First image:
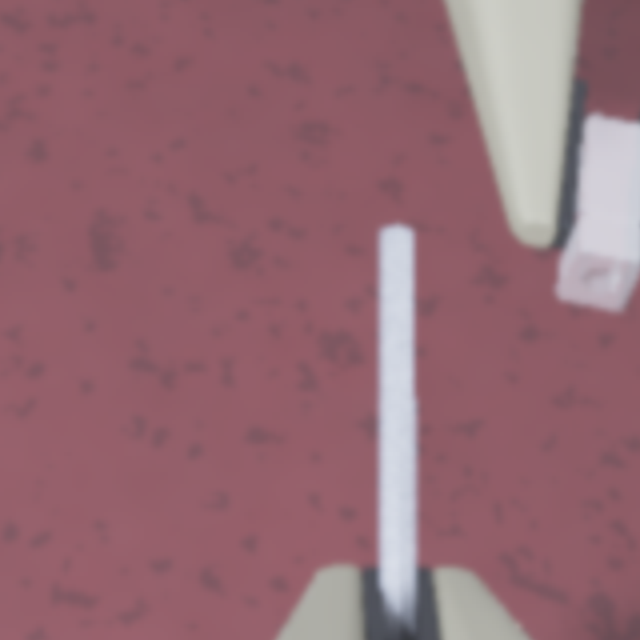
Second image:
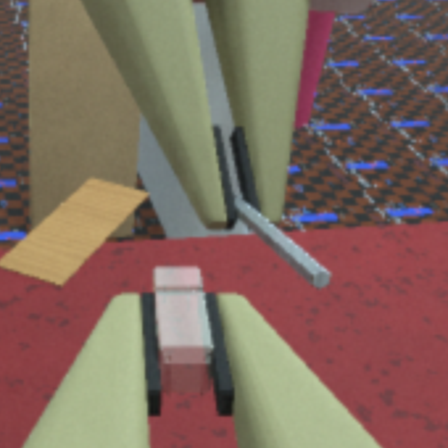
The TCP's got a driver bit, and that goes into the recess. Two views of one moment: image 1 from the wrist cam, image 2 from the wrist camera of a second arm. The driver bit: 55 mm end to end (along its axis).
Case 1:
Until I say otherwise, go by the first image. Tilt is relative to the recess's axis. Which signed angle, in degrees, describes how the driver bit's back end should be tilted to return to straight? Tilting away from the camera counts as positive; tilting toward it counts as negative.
-12°
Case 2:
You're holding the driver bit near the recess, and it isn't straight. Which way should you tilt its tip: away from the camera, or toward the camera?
away
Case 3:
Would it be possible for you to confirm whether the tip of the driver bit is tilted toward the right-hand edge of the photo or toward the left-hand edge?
It is tilted toward the left-hand edge.
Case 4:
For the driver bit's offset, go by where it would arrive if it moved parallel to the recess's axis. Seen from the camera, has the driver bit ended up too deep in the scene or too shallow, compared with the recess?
Too shallow
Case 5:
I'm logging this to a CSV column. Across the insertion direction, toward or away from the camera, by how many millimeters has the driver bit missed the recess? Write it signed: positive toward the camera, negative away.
5.2
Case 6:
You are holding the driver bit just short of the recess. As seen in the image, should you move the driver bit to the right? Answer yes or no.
Yes
